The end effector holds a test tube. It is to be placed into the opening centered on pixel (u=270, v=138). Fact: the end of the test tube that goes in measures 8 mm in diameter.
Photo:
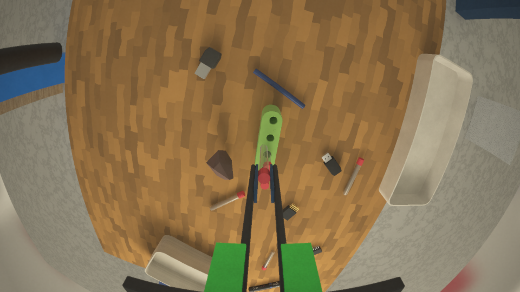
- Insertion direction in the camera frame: [0.00, -0.37, 0.93]
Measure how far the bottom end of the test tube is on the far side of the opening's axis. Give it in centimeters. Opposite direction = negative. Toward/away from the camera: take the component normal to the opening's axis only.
-0.1
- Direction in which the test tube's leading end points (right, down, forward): [-0.01, -0.34, 0.94]
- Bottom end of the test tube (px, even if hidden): [263, 147]
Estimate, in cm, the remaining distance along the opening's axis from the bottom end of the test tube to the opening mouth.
Hard to tell from this far: about 2.5 to 5.2 cm. A closer look would settle it.
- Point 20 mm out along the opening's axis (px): [270, 144]
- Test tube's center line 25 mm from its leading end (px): [263, 156]
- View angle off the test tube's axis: 21 degrees
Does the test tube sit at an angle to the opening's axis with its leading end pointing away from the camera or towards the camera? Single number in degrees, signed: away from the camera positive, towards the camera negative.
+2
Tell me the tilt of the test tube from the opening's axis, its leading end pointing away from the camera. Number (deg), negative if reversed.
+2
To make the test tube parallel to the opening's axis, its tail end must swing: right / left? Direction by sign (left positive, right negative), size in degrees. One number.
+1
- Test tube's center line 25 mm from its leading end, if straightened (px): [263, 157]
